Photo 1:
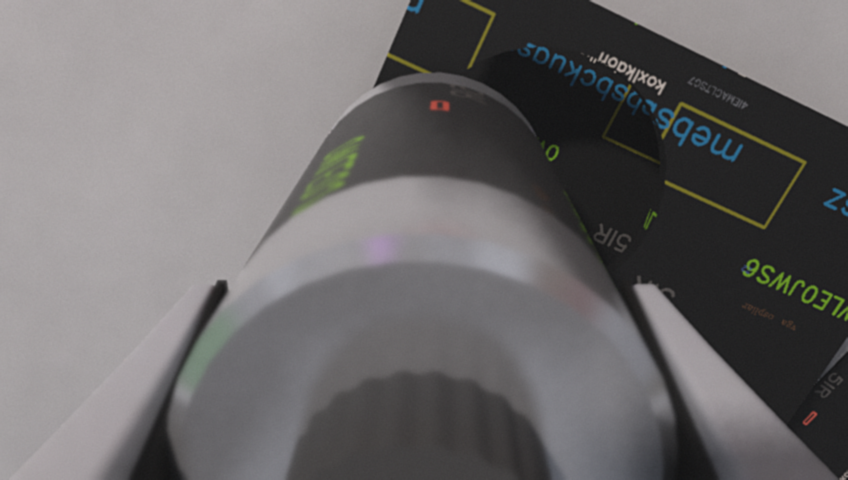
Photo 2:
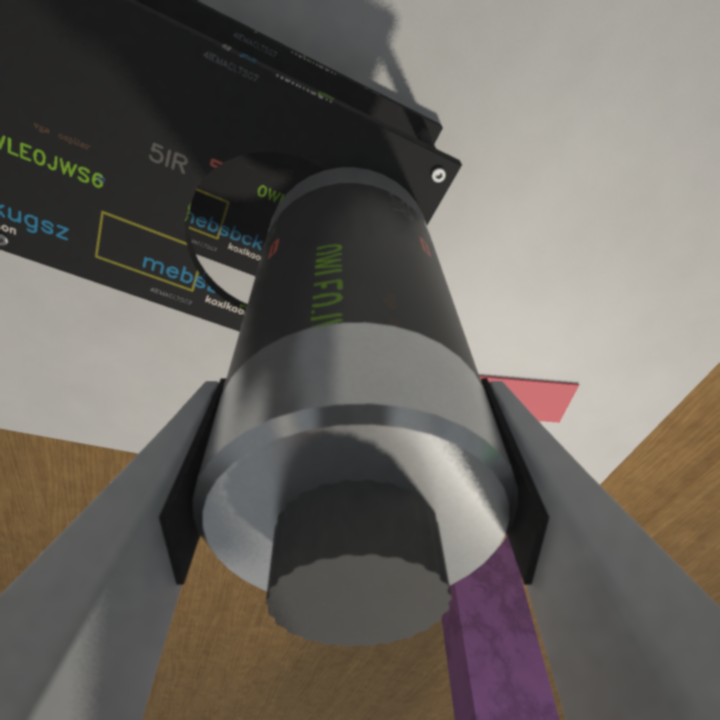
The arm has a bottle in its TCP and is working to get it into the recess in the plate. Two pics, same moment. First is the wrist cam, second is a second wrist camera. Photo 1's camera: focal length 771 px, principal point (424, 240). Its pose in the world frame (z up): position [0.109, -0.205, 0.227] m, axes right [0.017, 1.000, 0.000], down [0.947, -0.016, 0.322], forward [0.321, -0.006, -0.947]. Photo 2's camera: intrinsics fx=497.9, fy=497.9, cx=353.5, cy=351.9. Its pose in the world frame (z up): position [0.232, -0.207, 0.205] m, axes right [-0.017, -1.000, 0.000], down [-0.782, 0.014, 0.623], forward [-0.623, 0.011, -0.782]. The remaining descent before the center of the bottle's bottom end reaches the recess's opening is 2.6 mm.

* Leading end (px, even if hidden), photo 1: (432, 186)
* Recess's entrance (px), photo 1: (535, 180)
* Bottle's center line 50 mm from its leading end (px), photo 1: (428, 267)
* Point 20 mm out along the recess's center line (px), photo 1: (548, 203)
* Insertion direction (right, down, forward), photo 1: [0.00, -0.32, 0.95]
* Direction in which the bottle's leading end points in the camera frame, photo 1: [0.02, -0.35, 0.94]
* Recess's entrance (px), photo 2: (276, 244)
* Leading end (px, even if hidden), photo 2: (348, 246)
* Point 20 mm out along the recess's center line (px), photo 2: (269, 274)
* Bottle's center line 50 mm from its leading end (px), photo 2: (350, 329)
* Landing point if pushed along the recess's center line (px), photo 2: (348, 242)
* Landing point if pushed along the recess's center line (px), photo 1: (432, 183)

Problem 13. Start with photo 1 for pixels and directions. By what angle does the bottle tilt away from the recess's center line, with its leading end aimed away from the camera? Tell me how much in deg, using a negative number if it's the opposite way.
-1

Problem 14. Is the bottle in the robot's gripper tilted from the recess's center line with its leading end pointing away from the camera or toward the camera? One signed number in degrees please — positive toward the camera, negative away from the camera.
1

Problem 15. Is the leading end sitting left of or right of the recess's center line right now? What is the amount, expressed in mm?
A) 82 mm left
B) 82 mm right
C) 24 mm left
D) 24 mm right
C

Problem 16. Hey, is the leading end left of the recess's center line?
Yes
